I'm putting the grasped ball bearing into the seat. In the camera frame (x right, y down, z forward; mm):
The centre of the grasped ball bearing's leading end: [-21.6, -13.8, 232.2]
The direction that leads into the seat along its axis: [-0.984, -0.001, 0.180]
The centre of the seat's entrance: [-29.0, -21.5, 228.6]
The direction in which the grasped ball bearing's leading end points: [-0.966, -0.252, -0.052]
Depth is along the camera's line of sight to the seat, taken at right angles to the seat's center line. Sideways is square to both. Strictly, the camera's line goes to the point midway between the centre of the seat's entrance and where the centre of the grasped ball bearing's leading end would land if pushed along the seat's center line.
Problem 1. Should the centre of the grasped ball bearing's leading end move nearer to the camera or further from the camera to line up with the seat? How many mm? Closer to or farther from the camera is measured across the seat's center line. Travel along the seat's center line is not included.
Nearer, 4.3 mm
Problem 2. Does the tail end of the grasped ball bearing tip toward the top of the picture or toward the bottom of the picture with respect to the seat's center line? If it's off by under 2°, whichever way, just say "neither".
Down
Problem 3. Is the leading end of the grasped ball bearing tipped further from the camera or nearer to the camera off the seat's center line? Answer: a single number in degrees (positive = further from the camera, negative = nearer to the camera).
-12
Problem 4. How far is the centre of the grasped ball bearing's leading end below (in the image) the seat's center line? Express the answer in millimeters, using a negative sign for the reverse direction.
8.0
